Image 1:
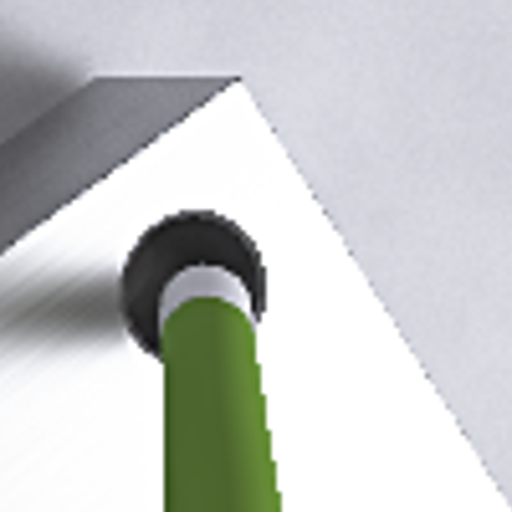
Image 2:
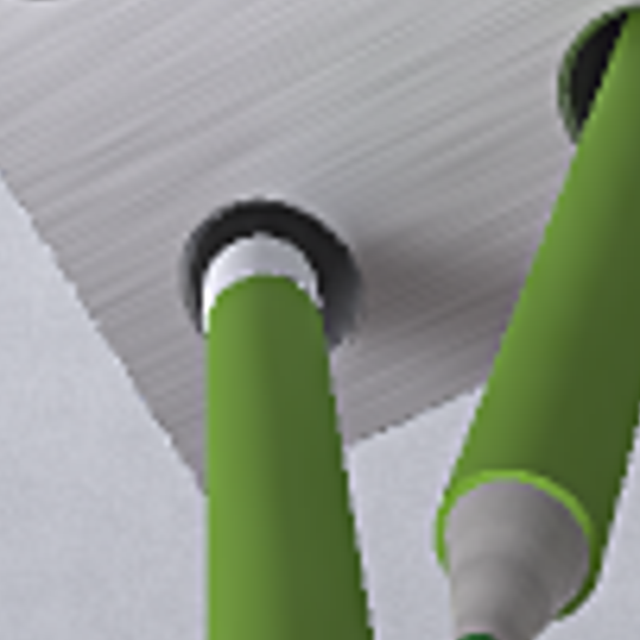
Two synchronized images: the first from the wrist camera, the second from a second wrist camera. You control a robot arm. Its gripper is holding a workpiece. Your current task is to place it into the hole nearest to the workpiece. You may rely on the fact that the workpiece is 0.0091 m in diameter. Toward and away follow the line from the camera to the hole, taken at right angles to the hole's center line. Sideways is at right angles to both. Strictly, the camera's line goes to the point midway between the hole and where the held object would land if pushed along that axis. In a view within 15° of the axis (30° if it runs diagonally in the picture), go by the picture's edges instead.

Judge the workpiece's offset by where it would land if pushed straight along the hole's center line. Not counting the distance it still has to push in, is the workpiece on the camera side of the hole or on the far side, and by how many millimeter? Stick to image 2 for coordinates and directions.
On the camera side, 1.2 mm.

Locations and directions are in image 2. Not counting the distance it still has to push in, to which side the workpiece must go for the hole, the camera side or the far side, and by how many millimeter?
To the far side, 1.2 mm.

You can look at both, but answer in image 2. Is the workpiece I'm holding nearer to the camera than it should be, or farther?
It's nearer than it should be.

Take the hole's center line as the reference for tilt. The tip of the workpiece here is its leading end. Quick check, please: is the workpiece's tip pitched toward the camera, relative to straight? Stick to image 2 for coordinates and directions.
No

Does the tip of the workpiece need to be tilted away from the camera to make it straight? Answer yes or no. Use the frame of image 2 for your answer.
no

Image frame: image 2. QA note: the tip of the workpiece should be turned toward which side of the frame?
Right

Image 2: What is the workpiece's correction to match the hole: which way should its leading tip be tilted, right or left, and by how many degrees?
Right, 10.1 degrees

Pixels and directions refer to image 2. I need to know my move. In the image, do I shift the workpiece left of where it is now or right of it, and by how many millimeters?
Right of it, 0.8 mm

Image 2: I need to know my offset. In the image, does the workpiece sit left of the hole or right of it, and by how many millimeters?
Left of it, 0.8 mm
